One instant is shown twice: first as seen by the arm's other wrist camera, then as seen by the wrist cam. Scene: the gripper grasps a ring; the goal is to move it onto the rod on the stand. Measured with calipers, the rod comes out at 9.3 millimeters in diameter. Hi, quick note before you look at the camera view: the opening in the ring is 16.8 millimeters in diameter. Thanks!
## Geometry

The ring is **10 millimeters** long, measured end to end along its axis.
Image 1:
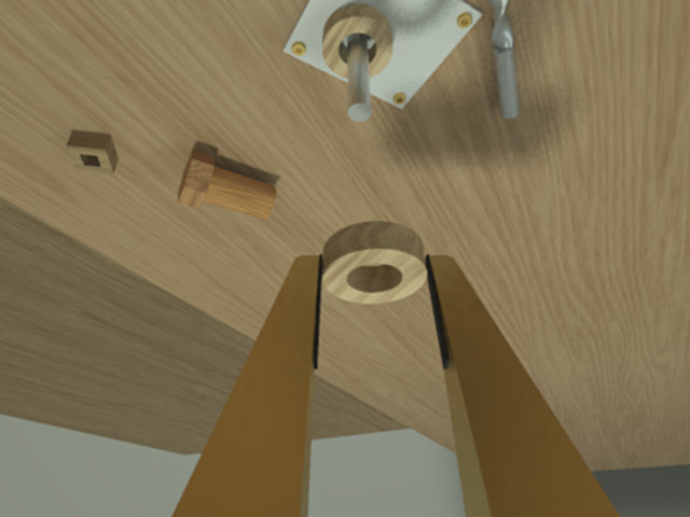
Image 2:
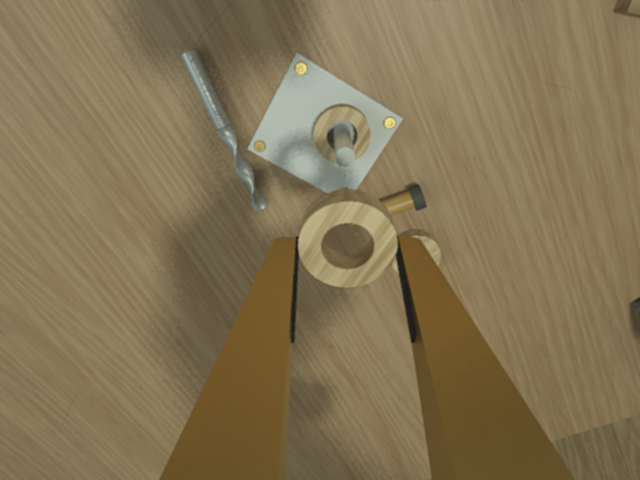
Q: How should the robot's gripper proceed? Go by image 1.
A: Move the ring 2.7 mm left and 4.9 mm away from the camera. Then push it straight on.
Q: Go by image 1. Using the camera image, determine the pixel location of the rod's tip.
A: (359, 112)
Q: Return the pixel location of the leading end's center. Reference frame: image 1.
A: (372, 251)
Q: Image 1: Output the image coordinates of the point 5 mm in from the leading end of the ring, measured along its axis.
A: (373, 264)
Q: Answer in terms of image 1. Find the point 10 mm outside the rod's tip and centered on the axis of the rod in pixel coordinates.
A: (360, 130)
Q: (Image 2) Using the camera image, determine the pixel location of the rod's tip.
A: (345, 157)
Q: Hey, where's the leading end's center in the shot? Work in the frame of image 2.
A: (346, 231)
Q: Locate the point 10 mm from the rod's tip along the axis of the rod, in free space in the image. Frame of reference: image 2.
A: (346, 163)
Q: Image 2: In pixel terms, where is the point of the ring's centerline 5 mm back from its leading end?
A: (347, 239)
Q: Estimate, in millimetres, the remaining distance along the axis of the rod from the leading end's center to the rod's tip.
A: 68.3 mm
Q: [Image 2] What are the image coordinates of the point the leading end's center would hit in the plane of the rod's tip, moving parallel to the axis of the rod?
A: (339, 167)
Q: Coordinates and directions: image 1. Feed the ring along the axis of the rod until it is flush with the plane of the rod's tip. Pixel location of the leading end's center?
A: (366, 102)
